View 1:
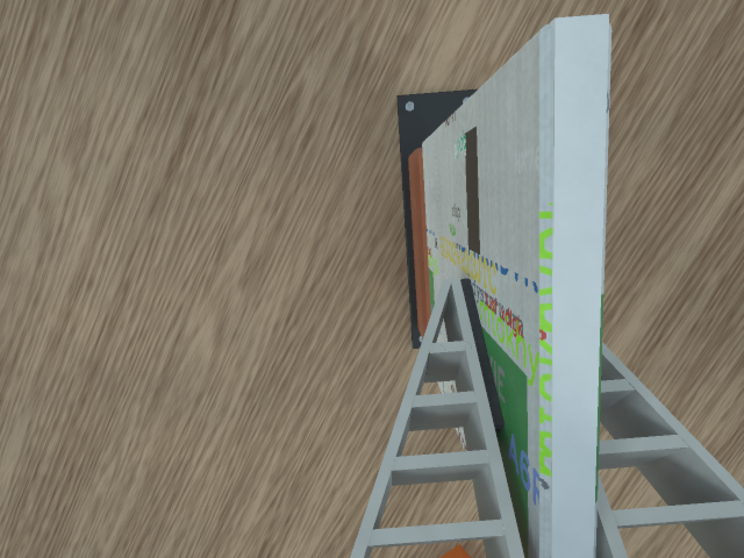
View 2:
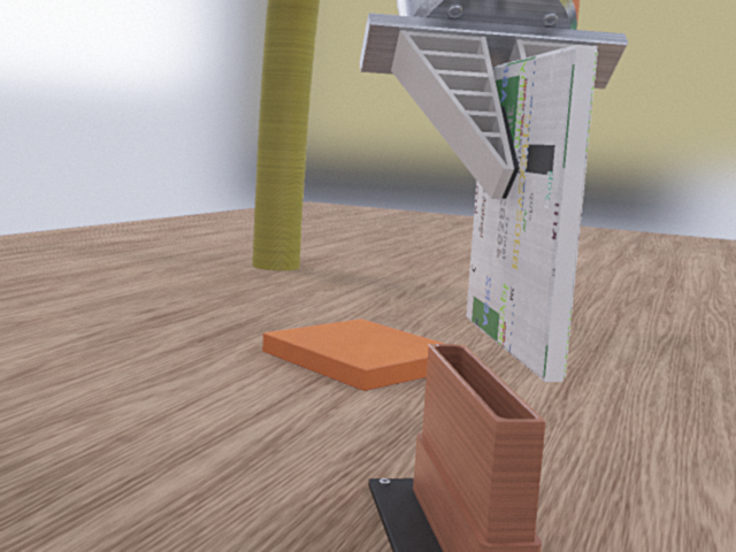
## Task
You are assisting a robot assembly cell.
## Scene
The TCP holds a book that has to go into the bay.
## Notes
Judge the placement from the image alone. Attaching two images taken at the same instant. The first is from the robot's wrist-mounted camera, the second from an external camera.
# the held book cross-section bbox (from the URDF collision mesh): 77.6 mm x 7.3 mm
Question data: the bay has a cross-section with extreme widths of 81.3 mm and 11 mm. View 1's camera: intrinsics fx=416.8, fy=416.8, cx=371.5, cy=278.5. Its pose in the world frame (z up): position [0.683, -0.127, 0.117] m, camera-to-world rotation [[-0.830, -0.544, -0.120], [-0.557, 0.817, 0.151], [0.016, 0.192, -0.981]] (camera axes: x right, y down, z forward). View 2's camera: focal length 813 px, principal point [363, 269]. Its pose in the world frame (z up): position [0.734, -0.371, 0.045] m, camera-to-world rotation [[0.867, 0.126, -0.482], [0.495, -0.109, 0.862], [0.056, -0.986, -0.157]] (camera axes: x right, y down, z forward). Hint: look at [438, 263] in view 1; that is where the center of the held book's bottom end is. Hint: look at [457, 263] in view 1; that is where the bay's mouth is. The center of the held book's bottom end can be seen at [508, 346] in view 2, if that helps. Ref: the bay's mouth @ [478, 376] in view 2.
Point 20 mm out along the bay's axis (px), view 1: [471, 273]
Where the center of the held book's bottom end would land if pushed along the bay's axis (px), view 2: [505, 378]
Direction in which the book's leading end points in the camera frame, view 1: [-0.02, -0.19, 0.98]
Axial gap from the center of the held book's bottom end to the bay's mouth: 11.0 mm
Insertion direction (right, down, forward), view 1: [-0.02, -0.19, 0.98]
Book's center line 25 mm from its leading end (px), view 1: [454, 278]
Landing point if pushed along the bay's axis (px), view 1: [433, 258]
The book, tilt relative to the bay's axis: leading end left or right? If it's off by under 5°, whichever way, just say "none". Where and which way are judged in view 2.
none
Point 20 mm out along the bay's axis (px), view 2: [483, 316]
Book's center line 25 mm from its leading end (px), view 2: [515, 270]
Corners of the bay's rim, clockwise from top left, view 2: [433, 344], [461, 345], [539, 418], [501, 418]
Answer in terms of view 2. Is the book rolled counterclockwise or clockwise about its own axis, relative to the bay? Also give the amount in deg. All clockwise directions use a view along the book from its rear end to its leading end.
0°
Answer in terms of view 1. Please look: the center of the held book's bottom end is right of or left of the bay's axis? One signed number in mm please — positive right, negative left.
-8.7
